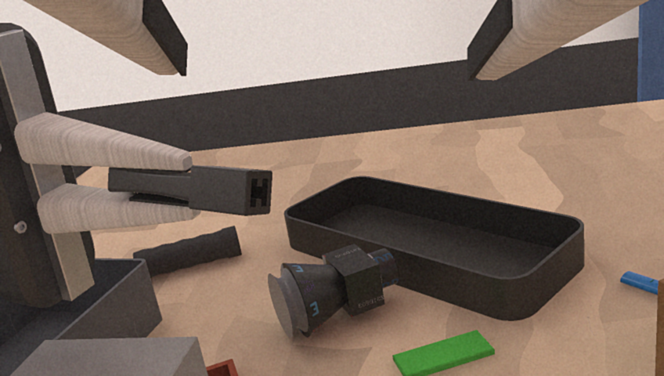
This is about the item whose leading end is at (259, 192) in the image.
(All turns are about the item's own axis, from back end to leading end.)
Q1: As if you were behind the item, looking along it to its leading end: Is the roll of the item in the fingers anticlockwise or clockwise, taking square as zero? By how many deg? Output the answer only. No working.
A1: anticlockwise, 22 degrees

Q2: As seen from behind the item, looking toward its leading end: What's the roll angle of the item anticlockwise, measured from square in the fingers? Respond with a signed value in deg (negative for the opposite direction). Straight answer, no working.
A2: +22

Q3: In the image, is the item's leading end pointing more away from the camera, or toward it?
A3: toward
